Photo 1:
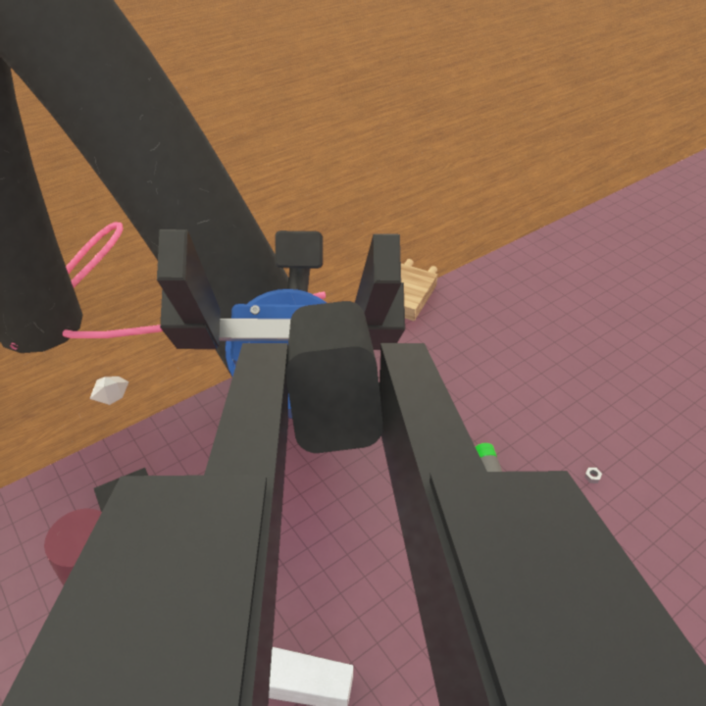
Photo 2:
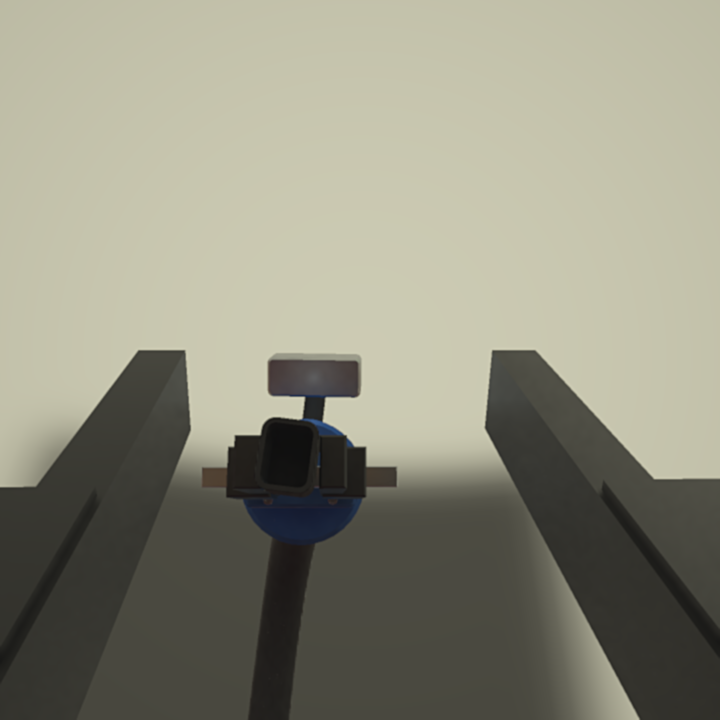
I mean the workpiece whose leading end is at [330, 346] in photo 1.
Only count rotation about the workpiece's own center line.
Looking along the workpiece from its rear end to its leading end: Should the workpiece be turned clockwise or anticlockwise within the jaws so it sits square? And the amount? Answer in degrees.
clockwise, 7°

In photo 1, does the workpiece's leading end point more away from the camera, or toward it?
away

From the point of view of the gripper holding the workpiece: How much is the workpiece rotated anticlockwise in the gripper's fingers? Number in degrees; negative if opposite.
7

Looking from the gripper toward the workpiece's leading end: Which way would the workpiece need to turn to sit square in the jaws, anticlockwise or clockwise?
clockwise
